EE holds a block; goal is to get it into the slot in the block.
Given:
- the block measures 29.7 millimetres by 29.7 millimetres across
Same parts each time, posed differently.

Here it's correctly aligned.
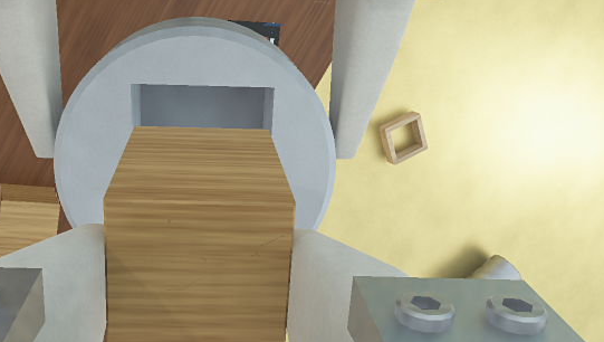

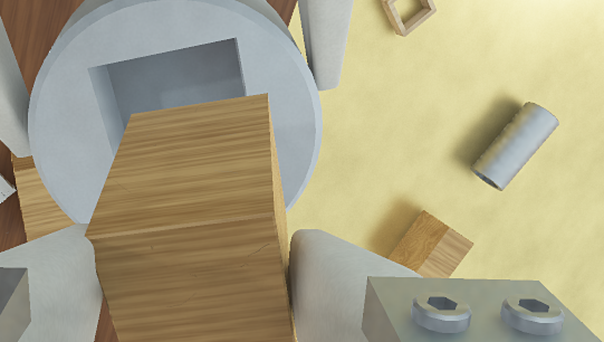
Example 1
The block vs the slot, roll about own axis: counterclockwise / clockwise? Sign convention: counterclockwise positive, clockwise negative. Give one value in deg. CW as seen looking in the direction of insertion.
-1

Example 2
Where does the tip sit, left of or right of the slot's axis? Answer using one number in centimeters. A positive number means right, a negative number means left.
0.76

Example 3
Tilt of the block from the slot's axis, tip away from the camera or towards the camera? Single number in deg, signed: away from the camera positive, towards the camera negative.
-1

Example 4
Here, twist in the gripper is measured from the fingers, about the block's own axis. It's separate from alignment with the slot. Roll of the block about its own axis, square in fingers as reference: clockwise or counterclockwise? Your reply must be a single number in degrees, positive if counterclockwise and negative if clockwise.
12

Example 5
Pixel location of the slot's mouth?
[177, 122]

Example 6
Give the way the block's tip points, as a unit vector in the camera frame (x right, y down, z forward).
[0.06, -0.50, 0.86]

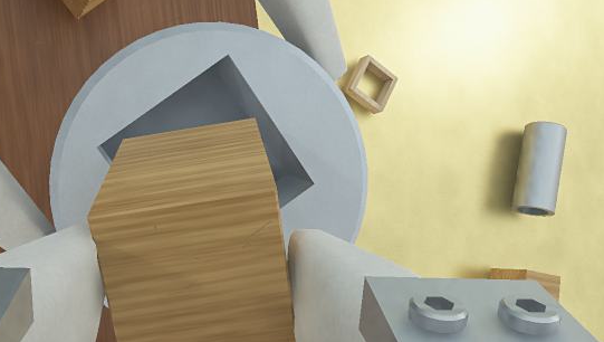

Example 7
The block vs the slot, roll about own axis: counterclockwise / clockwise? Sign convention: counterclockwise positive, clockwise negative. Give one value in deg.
-25

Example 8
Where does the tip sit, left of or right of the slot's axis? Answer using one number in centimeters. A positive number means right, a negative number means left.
-0.29

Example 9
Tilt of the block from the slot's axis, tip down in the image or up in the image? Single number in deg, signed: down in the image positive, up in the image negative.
-12

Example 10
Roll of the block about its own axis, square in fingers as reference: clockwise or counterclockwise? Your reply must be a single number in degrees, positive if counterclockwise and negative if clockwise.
11

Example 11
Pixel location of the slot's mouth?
[208, 166]

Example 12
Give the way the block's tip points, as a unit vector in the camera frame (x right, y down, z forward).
[0.00, -0.33, 0.94]

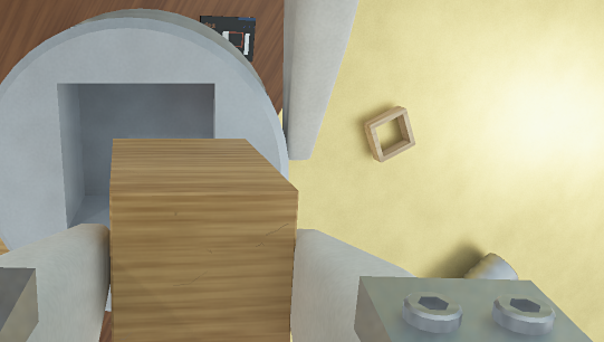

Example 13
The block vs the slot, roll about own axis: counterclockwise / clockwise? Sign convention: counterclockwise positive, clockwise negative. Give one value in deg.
-1

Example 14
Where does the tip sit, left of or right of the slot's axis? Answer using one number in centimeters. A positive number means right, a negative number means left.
1.15

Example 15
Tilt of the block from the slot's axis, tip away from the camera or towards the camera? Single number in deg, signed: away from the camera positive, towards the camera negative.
6

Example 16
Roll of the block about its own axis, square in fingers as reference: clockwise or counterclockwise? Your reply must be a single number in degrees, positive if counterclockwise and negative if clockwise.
0

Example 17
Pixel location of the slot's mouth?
[138, 159]

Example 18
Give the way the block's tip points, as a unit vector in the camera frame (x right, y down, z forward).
[-0.12, -0.25, 0.96]
